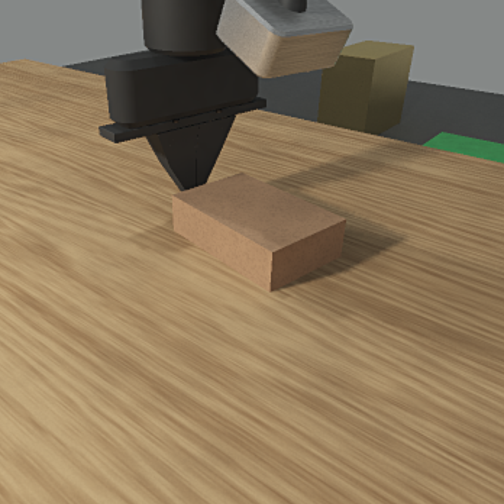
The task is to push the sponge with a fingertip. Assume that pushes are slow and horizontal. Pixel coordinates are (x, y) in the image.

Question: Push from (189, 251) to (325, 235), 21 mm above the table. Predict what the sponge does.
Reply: It slides, and turns counterclockwise by about 40° (seen from above).
